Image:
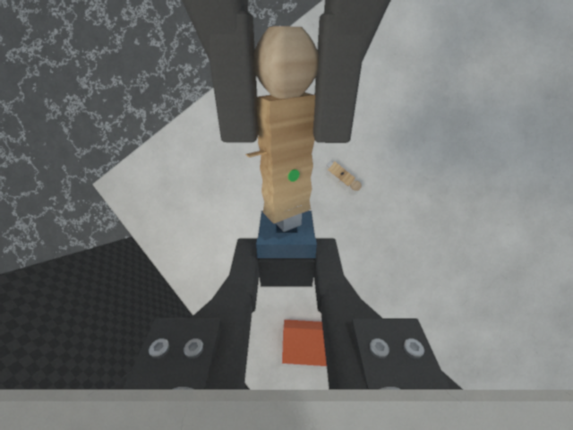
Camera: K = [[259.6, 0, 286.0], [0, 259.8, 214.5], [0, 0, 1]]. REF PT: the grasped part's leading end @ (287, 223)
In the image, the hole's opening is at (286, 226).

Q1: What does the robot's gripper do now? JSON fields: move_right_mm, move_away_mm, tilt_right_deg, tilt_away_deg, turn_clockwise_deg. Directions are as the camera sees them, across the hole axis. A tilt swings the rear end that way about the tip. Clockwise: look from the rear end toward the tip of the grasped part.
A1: {"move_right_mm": -0.2, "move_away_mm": 4.3, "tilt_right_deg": 0, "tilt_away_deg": 0, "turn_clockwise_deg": 32}
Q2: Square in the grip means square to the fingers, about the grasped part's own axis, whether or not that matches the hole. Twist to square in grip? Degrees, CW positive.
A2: +32°
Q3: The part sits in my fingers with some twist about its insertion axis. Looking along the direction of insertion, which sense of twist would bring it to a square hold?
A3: Clockwise
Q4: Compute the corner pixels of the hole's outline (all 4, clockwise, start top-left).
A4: (276, 219), (296, 219), (297, 233), (275, 233)
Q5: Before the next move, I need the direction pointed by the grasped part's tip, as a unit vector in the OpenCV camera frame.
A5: [0.01, 0.81, 0.58]
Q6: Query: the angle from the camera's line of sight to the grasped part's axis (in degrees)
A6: 53 degrees
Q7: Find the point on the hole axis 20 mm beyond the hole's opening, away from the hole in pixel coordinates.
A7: (286, 178)
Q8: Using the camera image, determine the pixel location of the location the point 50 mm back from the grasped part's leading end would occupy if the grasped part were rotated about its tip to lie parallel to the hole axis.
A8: (287, 55)
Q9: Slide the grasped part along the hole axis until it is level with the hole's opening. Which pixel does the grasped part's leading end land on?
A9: (287, 233)
